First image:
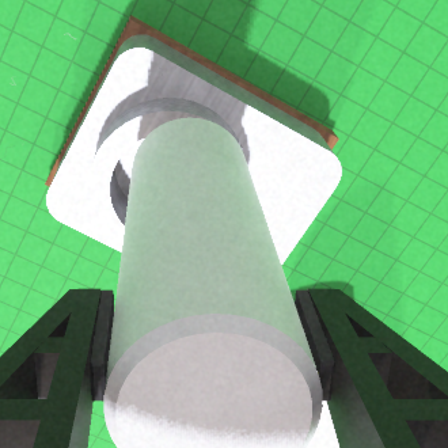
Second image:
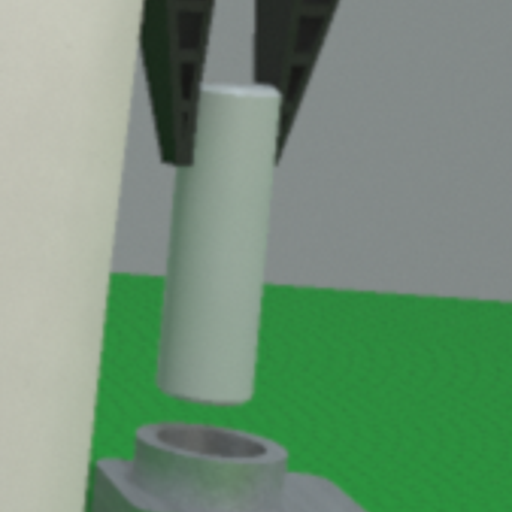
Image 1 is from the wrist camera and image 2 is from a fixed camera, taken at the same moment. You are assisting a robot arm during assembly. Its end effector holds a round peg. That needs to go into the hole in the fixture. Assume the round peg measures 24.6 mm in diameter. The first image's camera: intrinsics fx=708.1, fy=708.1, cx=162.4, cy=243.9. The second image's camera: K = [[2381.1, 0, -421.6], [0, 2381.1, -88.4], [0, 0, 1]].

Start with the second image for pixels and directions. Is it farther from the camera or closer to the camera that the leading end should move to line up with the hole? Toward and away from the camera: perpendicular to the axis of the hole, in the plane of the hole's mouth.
Closer
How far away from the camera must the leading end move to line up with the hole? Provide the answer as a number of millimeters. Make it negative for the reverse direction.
-8.7
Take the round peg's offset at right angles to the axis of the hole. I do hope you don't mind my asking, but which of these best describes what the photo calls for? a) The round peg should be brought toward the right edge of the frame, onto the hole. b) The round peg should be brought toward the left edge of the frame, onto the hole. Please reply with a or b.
a
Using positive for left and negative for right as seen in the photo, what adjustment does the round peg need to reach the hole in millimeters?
-3.1 mm
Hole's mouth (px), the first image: (169, 191)
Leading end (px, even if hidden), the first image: (189, 171)
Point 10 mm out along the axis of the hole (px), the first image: (170, 207)
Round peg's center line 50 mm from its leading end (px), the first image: (200, 280)
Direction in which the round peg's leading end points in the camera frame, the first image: [0.00, -0.42, 0.91]
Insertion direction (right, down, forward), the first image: [0.00, -0.42, 0.91]
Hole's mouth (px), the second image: (211, 442)
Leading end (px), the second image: (203, 394)
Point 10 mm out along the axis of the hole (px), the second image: (214, 404)
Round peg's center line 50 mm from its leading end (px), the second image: (220, 206)
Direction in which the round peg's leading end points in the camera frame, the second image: [-0.08, 1.00, 0.04]
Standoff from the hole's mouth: 10.2 mm
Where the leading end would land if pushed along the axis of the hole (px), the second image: (199, 433)
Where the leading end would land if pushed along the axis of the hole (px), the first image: (187, 157)
